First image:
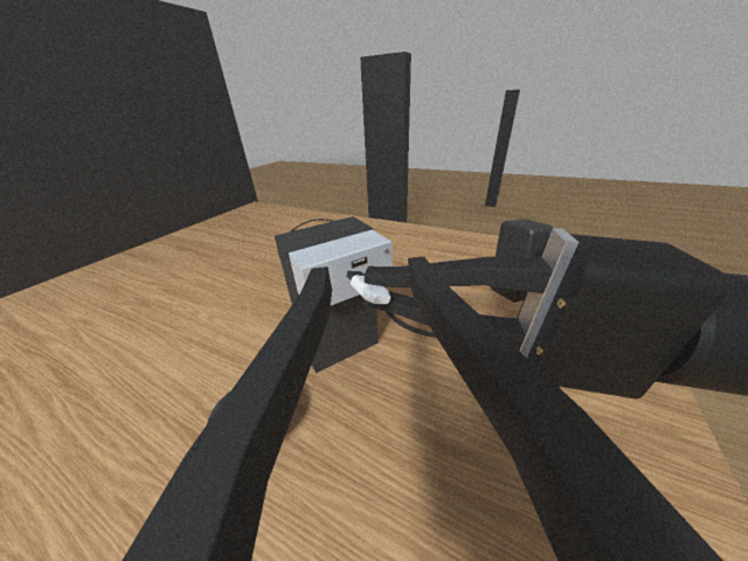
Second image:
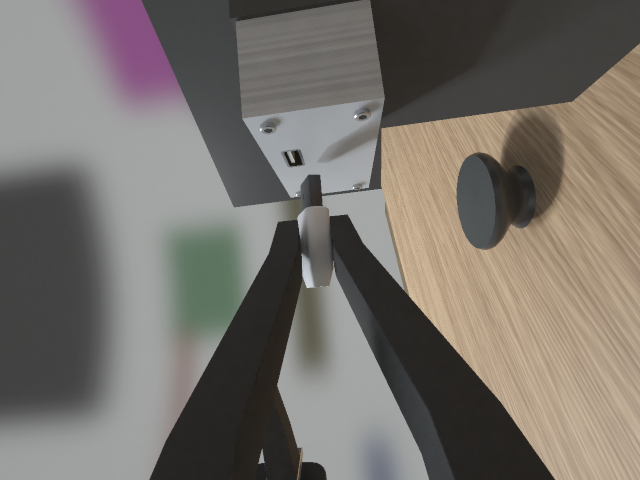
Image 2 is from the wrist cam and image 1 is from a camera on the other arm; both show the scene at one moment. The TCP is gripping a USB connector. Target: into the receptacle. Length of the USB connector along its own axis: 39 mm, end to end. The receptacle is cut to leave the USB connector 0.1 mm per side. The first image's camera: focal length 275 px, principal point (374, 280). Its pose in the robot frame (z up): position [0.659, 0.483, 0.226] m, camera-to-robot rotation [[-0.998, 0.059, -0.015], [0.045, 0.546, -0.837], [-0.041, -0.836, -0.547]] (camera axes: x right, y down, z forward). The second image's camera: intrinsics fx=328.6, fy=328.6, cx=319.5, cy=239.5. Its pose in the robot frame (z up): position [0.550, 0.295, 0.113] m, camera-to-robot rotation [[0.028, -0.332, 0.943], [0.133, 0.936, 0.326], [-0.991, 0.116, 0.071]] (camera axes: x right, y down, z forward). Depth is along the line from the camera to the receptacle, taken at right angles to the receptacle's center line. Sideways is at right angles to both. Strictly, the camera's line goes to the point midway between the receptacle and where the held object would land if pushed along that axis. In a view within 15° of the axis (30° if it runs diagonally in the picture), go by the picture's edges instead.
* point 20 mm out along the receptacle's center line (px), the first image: (373, 274)
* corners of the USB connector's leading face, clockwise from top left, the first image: (347, 270), (361, 271), (360, 276), (345, 276)
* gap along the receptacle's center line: 5.4 mm
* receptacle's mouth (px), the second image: (293, 158)
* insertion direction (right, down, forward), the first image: [-0.52, -0.45, 0.73]
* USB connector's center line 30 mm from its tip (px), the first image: (374, 293)
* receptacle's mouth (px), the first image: (359, 262)
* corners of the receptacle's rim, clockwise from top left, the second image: (283, 152), (297, 150), (303, 164), (290, 166)
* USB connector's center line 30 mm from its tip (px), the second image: (315, 261)
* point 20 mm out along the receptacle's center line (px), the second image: (299, 214)
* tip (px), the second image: (309, 180)
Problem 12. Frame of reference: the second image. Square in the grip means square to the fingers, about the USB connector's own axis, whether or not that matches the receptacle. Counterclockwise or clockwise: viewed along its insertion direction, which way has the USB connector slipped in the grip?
It has slipped clockwise in the grip.
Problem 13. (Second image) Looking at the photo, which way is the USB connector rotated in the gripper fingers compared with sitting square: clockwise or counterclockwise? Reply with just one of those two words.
clockwise
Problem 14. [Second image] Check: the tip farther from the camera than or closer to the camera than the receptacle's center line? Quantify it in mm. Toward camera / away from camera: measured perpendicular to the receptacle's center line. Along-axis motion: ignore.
farther, 7.5 mm
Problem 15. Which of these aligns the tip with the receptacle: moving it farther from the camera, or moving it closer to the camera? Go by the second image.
closer
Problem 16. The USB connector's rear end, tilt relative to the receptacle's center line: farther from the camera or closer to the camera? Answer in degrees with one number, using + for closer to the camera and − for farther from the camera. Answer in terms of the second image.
-1
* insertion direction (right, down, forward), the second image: [-0.10, -0.98, 0.17]
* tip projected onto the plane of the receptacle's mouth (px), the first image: (350, 270)
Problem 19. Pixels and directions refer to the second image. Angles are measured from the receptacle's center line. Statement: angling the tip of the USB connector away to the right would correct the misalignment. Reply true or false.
false
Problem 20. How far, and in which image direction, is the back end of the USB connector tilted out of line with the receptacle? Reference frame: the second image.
2° to the left
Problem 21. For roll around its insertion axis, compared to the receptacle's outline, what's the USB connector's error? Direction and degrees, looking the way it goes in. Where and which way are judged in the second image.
Clockwise 22°
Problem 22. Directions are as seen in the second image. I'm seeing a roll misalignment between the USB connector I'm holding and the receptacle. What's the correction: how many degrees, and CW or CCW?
22° CCW
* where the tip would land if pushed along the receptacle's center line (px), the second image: (308, 166)
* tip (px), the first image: (353, 273)
